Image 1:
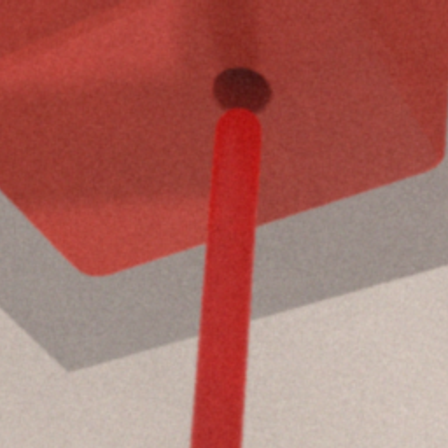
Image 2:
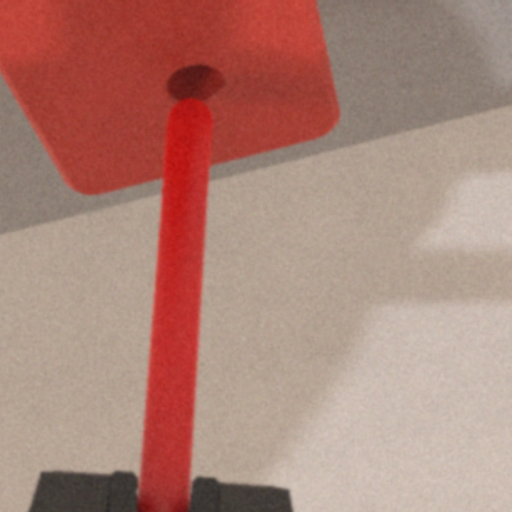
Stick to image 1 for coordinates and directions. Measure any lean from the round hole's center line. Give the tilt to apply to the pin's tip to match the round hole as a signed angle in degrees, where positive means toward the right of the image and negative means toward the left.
+5.1°

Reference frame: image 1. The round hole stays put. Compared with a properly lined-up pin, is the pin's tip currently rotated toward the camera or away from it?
The tip is rotated 8.5° toward the camera.
